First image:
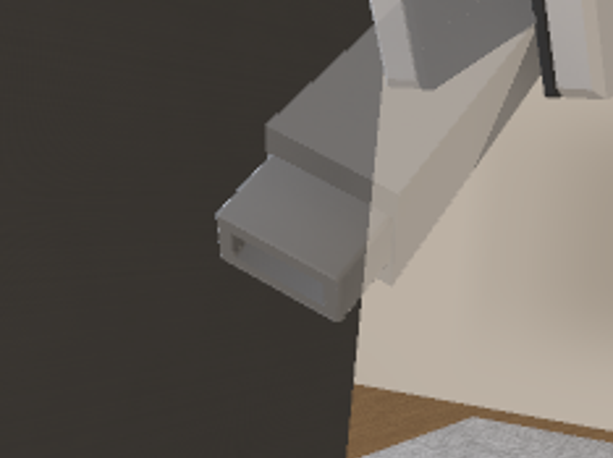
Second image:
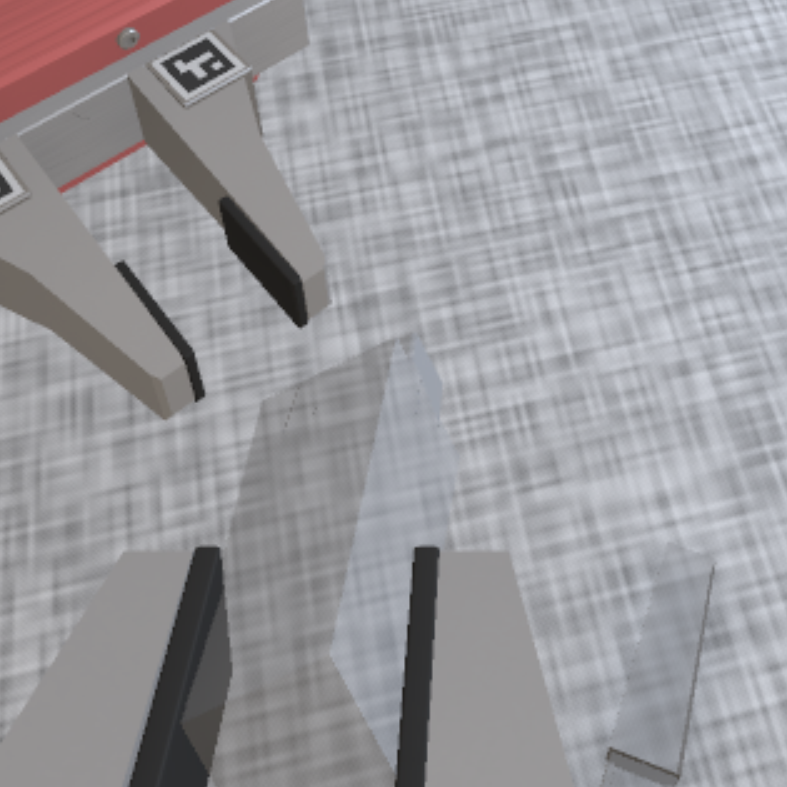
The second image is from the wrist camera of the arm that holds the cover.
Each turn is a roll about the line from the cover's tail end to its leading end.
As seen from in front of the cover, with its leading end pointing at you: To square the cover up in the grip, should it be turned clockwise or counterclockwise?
counterclockwise
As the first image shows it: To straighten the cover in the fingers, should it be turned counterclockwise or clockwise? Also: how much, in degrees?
counterclockwise, 26°
